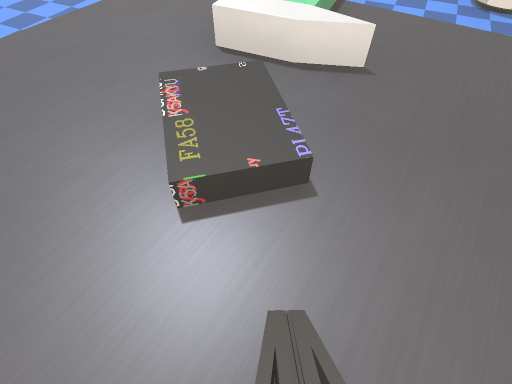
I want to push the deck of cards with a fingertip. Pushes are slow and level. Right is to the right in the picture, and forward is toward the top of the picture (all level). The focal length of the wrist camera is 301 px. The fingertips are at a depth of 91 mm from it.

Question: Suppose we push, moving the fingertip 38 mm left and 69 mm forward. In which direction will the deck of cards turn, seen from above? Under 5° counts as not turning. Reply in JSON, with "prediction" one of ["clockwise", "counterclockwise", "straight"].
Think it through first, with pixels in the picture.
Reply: The push goes from (285, 323) to (190, 161).
In the picture, it goes mostly up.
The center of mass is at (226, 122).
The push's line passes left of the center of mass.
Pushing up, left of the center of mass, turns it clockwise.
Answer: {"prediction": "clockwise"}
